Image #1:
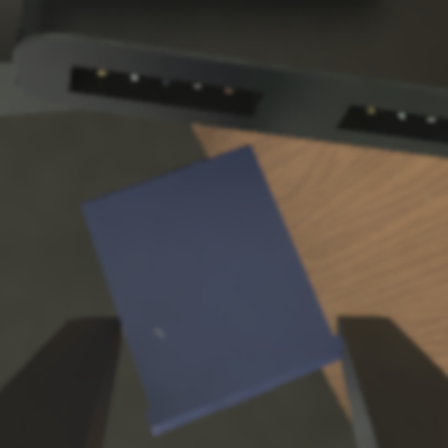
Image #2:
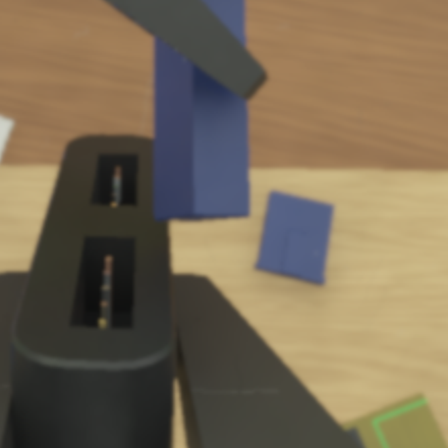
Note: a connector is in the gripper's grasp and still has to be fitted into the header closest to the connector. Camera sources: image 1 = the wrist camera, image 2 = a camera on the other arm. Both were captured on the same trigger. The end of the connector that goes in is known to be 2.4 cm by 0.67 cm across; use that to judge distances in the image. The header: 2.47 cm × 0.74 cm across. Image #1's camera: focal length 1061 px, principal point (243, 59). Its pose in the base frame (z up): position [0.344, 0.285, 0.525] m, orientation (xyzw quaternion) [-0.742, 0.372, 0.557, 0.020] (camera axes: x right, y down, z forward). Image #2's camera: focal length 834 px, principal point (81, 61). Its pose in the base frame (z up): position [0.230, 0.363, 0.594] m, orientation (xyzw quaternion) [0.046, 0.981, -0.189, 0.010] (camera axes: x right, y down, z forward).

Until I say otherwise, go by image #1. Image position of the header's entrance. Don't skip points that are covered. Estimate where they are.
(165, 92)

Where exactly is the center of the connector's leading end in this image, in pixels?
(167, 181)

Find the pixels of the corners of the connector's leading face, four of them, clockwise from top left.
(80, 203), (250, 142), (249, 160), (85, 219)

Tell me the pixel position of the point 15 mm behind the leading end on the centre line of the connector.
(206, 282)

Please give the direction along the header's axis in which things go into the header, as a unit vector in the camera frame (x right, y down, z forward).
[0.05, -0.86, 0.50]

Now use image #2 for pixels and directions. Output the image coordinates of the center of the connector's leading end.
(197, 219)

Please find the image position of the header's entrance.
(106, 277)

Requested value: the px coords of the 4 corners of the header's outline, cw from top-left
(84, 235), (136, 237), (133, 329), (68, 326)

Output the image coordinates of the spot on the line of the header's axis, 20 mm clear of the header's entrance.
(107, 129)

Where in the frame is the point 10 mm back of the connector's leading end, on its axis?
(196, 142)

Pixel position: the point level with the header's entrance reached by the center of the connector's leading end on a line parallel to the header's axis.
(195, 271)

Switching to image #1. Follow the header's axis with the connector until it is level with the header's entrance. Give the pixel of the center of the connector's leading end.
(172, 133)

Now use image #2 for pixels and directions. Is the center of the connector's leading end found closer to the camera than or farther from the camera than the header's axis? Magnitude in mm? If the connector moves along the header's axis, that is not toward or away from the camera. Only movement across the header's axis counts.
2.7 mm farther

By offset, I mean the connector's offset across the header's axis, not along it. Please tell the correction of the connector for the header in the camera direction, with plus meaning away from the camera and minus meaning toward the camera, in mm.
-2.7 mm

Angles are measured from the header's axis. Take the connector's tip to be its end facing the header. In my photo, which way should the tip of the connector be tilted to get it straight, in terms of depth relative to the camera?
Away from the camera

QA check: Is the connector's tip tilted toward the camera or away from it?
The tip is tilted 25° toward the camera.

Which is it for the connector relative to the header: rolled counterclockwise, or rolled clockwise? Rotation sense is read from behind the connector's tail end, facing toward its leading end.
counterclockwise

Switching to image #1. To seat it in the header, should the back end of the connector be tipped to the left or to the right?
left

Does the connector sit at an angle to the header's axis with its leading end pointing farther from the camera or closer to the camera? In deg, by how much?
1° closer

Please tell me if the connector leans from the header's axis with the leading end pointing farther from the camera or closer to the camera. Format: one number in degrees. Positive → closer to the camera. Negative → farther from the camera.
1
